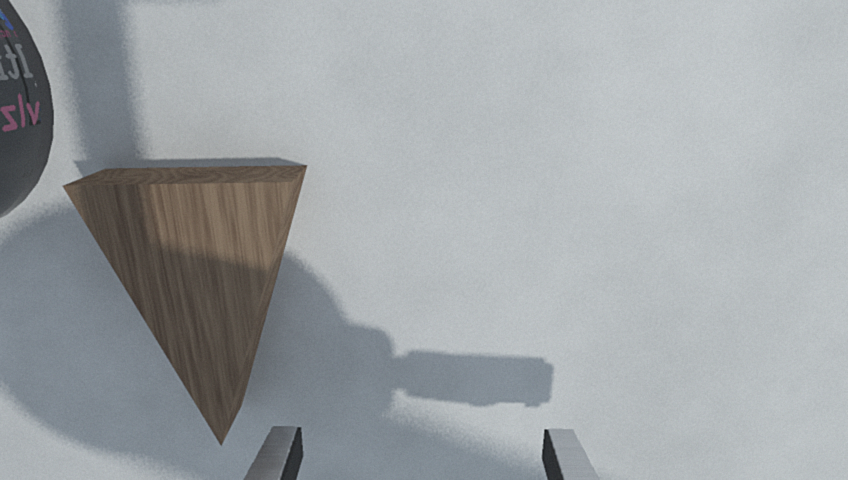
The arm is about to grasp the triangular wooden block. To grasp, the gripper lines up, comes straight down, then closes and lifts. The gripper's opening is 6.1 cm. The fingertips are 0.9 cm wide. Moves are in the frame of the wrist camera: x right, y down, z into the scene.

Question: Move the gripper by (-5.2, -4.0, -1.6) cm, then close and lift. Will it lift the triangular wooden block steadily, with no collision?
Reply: No.
